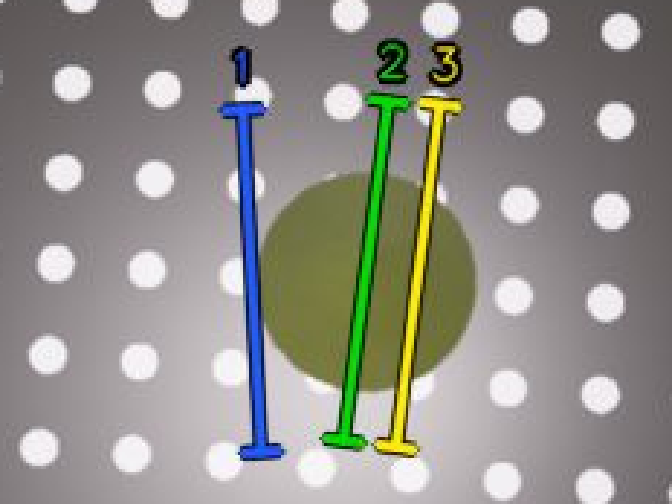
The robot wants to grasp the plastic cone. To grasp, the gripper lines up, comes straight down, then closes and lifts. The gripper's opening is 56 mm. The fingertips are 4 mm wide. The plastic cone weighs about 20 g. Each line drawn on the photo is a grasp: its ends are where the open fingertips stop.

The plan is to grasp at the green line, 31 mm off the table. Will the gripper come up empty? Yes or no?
No
